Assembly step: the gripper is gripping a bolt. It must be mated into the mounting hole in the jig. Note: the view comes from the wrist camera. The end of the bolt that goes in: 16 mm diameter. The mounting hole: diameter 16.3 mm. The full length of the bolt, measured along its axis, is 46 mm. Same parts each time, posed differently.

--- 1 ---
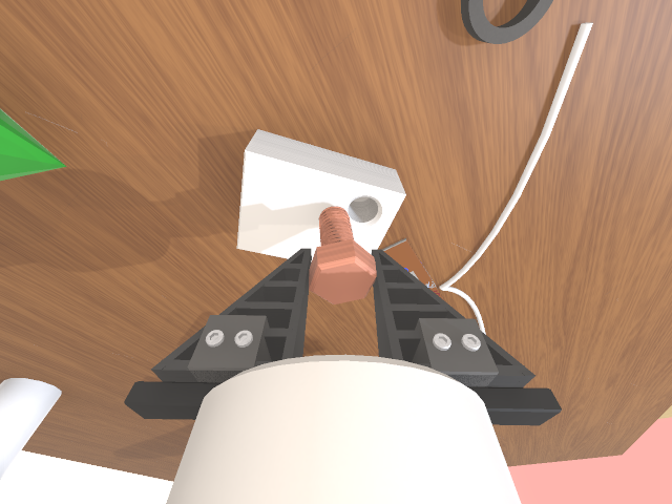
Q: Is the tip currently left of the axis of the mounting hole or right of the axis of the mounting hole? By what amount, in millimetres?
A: Left, 15.7 mm

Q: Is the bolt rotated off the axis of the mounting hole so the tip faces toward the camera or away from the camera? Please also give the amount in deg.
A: Toward, 1°
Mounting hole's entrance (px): (363, 212)
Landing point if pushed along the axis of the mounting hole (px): (333, 213)

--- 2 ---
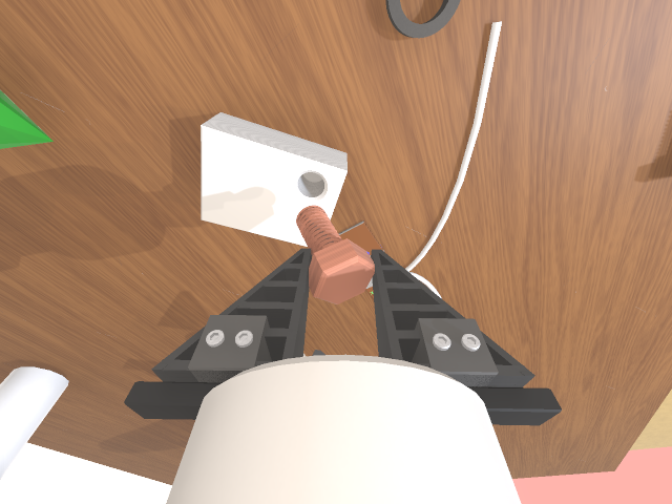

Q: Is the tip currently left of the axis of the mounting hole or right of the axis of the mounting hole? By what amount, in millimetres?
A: Right, 3.0 mm

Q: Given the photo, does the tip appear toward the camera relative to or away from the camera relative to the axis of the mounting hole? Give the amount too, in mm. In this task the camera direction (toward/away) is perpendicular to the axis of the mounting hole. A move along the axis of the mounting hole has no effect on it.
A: Away, 1.6 mm

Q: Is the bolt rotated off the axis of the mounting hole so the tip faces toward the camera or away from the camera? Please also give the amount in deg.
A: Toward, 1°
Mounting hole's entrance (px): (310, 186)
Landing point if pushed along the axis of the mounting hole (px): (315, 190)

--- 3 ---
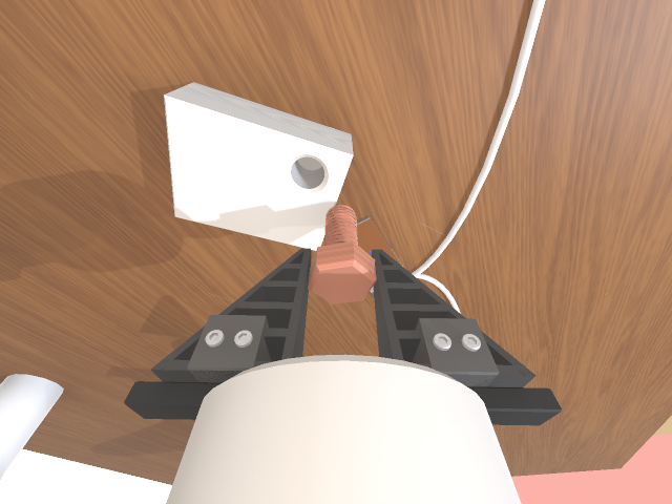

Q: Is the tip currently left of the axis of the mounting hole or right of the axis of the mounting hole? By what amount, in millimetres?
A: Right, 18.3 mm

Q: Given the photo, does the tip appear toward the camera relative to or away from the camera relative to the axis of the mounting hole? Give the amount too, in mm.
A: Away, 19.2 mm

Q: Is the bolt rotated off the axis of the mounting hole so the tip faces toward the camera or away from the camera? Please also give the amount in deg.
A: Toward, 3°
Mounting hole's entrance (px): (307, 175)
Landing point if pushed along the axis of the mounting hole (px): (340, 212)

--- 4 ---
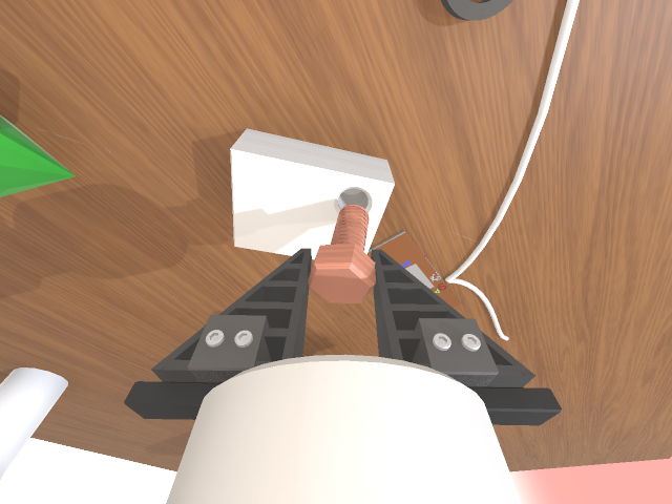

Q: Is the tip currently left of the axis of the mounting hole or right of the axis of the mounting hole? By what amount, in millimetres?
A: 0.0 mm

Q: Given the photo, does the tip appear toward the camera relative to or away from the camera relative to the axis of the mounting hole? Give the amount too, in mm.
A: Away, 2.3 mm

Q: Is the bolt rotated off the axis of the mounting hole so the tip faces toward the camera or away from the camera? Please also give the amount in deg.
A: Toward, 3°
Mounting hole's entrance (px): (353, 204)
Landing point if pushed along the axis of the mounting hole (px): (353, 207)
